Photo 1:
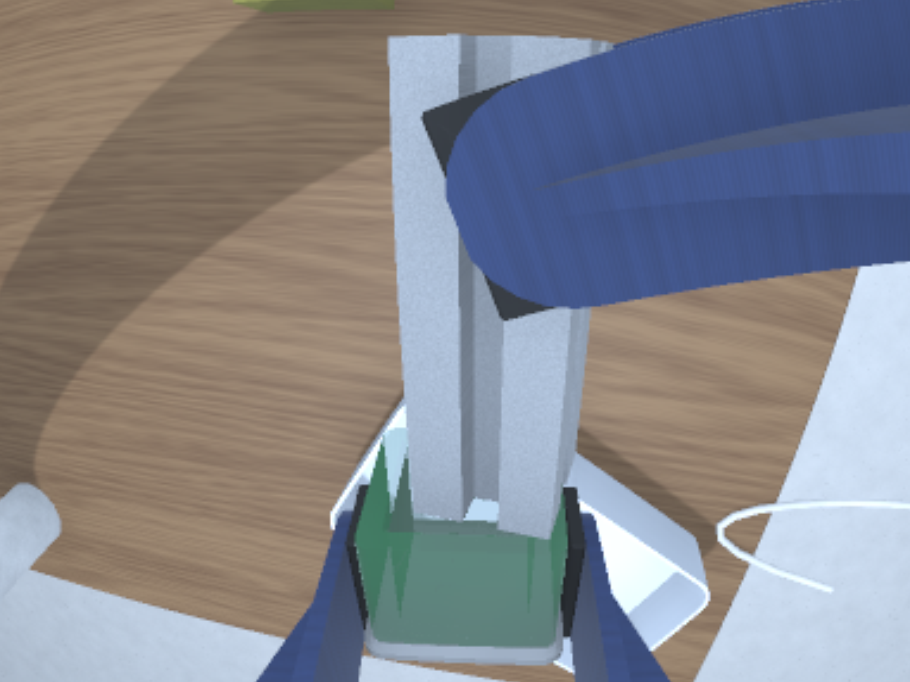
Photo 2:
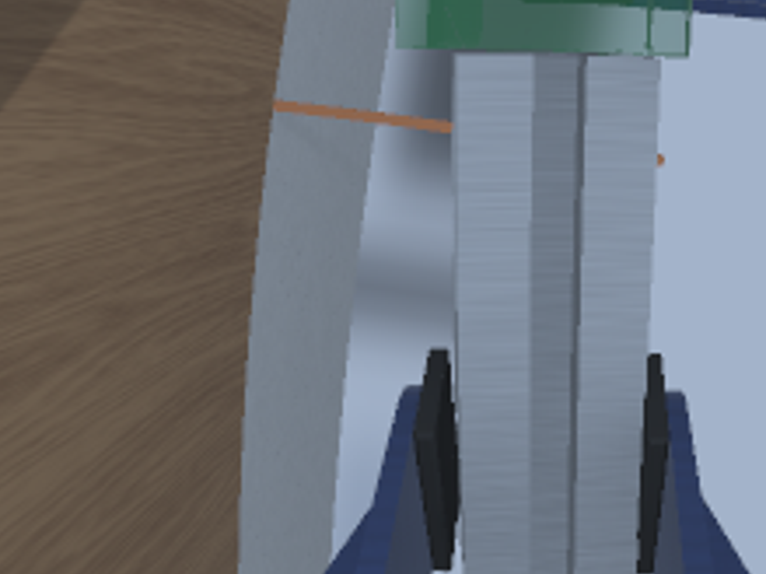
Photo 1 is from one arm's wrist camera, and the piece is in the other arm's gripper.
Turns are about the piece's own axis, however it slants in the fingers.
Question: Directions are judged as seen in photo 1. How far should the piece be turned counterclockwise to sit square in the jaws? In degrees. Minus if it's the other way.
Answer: 9
